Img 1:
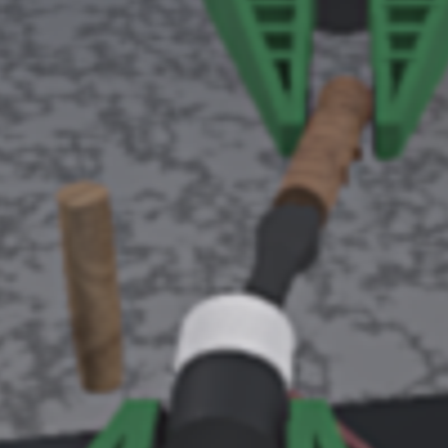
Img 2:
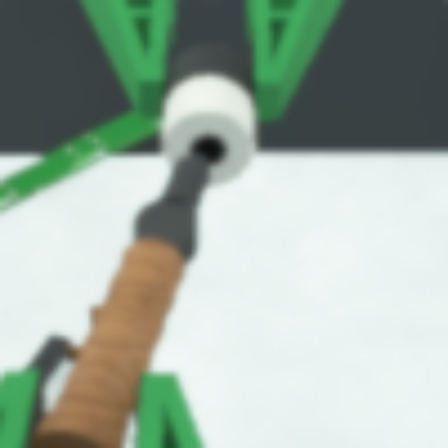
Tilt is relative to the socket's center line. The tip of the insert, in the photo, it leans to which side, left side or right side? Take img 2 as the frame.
right
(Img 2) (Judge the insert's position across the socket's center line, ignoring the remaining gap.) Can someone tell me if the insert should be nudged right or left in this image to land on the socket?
It should be nudged right.
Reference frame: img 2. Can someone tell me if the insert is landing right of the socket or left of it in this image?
It's landing left of it.
